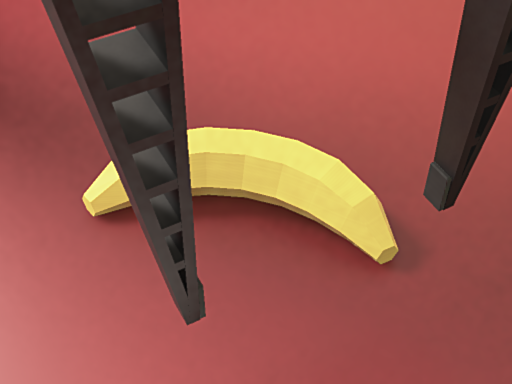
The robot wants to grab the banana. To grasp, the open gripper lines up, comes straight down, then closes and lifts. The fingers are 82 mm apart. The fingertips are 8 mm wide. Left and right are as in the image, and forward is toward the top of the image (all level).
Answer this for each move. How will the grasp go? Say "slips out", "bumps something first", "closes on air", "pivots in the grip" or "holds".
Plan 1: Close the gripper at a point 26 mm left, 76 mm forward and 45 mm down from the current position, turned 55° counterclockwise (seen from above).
holds
